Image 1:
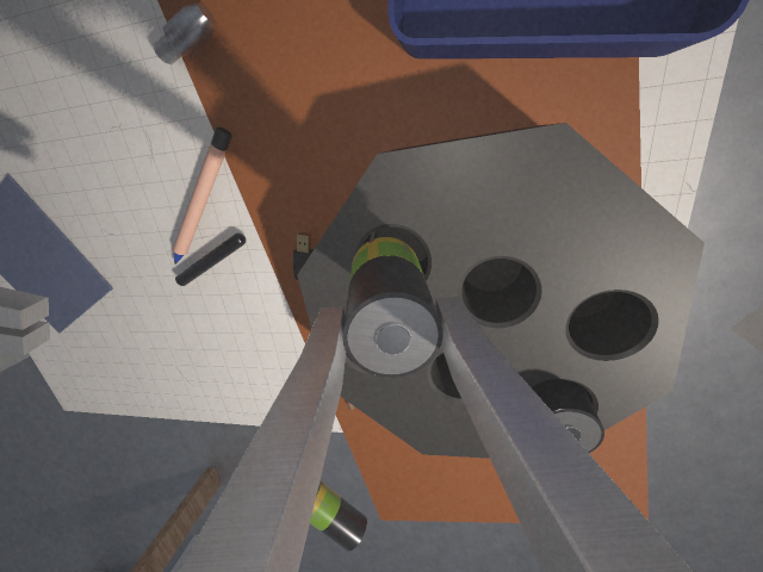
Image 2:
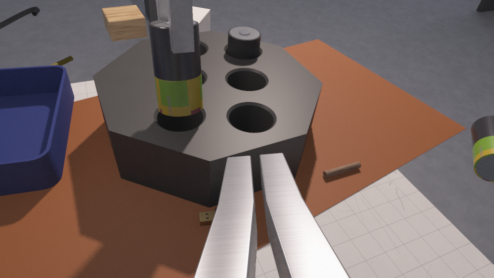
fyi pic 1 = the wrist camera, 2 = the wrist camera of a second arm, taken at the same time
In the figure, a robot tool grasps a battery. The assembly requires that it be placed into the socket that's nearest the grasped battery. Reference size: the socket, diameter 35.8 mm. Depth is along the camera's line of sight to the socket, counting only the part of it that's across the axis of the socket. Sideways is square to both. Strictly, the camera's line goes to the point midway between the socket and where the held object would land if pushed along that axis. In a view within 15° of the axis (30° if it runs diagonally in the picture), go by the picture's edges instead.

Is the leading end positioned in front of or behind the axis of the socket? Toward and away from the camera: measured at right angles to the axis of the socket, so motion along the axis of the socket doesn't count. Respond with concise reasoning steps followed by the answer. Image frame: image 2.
Image 2: leading end at (181, 107), socket at (180, 115)
Image 1: leading end at (385, 269), socket at (392, 262)
Let g be the gap along the axis, d the offset away from image 2's camera, and s the offset to the right in image 2
s ≈ 1.0 mm
In image 2 it looks 5.6 mm out along the axis: 0.79 g + 0.61 d = 5.6
In image 1 it looks -1.6 mm across the axis (right is positive): 0.95 d + 0.3 s = -1.6
Solving: g = 8.6 mm, d = -2.0 mm
=> In front

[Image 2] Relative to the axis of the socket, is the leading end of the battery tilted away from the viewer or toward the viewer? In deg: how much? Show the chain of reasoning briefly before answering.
If it were straight, the battery would be seen about 54° from end-on
It's seen about 67° from end-on
Its rear end leans 67 - 54 = 13° away from the viewer, so its leading end points toward the viewer
=> Toward, 13°
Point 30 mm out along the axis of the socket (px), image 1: (380, 285)
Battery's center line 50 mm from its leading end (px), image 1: (391, 321)
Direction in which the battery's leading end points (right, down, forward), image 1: [-0.03, -0.42, 0.91]
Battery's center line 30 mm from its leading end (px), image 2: (177, 68)
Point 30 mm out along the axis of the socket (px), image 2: (177, 81)
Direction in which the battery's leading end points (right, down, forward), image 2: [-0.01, 0.88, 0.48]
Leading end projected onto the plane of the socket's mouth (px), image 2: (181, 116)
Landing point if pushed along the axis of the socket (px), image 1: (388, 263)

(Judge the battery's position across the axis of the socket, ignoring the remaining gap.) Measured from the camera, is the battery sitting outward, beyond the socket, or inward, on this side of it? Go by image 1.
Outward

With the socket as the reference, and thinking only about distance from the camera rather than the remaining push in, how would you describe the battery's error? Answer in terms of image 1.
Further from the camera than the target
